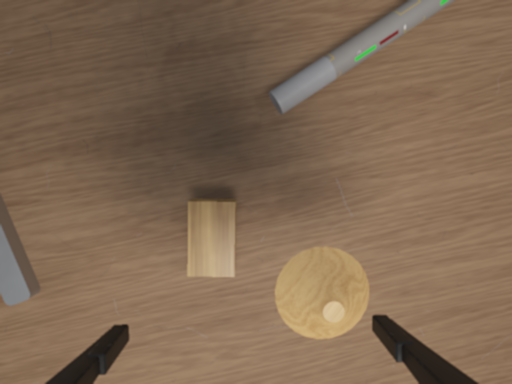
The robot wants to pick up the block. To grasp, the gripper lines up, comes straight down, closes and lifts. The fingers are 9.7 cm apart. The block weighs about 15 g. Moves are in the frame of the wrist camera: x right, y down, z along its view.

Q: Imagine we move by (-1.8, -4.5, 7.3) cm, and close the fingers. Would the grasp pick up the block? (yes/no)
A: yes

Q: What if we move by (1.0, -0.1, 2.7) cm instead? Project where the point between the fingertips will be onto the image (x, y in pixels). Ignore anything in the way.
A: (272, 300)

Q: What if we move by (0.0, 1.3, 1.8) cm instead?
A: (252, 338)

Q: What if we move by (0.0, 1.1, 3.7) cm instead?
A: (253, 317)

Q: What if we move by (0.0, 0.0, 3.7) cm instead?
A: (251, 296)
